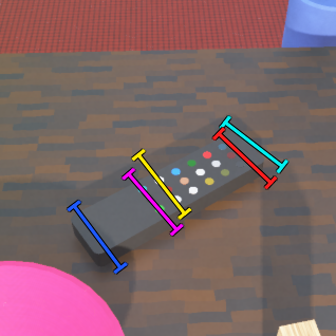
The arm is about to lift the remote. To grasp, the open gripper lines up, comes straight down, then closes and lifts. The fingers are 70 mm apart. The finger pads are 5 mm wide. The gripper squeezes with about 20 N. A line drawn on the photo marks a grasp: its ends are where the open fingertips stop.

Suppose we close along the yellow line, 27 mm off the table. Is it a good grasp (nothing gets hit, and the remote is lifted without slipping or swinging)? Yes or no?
No
